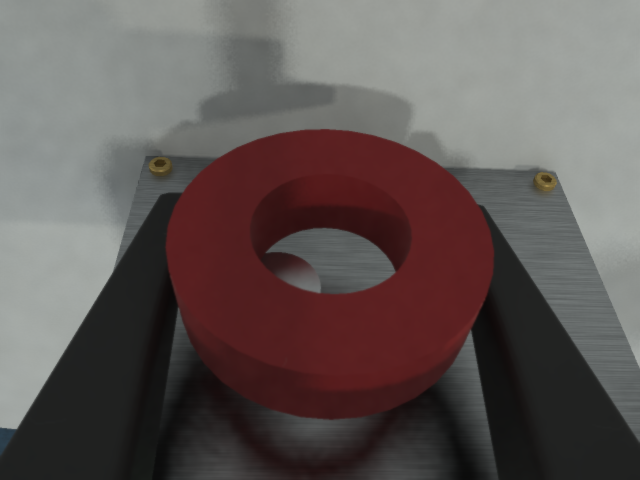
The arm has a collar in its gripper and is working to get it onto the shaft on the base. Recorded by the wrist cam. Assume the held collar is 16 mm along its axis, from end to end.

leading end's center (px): (326, 281)
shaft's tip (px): (276, 286)
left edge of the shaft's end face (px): (232, 283)
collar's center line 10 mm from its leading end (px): (329, 248)
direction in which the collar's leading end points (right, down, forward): [-0.04, 0.66, 0.75]
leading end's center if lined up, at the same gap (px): (276, 282)
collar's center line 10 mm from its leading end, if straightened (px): (330, 249)
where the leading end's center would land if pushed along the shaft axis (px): (326, 284)
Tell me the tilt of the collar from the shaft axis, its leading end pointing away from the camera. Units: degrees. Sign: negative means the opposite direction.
-2
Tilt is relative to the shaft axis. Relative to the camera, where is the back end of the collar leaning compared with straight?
Away from the camera
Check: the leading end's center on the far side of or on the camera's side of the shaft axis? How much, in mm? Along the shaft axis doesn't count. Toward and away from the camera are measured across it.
1.3 mm to the far side
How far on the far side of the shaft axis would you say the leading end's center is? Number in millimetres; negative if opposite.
1.3
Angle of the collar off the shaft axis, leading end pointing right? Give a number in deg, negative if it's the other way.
2
